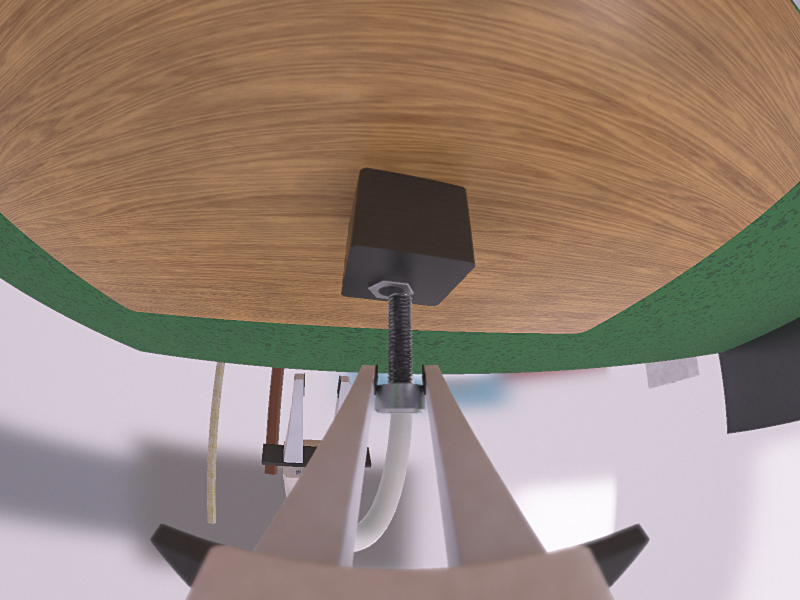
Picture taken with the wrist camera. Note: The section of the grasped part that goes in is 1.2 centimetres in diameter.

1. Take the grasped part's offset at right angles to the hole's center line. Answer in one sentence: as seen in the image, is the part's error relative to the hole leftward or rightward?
Its error is rightward.

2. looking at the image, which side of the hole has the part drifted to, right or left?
right

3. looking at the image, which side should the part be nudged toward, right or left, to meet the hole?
left
